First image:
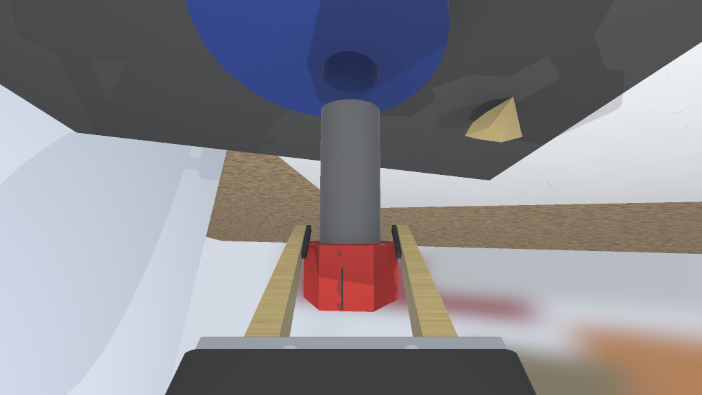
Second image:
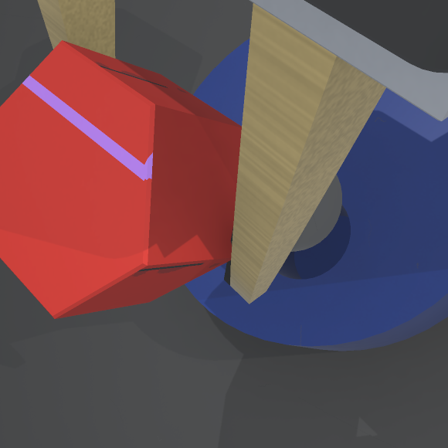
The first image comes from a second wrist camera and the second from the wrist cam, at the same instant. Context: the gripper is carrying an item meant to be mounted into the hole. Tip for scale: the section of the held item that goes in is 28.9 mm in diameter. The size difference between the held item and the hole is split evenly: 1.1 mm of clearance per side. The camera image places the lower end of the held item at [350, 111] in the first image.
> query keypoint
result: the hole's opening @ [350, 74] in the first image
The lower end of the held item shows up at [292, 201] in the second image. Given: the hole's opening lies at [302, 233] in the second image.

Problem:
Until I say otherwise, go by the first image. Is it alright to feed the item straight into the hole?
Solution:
Not yet. Tilt the item's rear end 5 degrees to the left and 13 degrees nearer to the camera, pivoting on its tip. Move the item 2 mm to the left and 6 mm further from the camera. Then guide it straight in.
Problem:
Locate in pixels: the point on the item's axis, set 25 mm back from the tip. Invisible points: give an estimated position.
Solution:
[350, 161]
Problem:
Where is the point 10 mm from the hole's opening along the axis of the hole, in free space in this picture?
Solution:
[348, 89]
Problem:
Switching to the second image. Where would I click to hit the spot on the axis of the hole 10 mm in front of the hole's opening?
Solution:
[292, 227]
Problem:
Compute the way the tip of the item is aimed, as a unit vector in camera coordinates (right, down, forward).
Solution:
[0.63, -0.07, 0.77]
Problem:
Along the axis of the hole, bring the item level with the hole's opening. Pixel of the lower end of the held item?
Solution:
[320, 223]
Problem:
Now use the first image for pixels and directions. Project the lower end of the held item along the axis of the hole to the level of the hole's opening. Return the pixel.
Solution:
[354, 65]
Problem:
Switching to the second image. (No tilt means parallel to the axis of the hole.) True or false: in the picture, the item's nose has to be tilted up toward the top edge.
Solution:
False
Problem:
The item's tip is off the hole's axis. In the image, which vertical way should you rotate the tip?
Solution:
Down
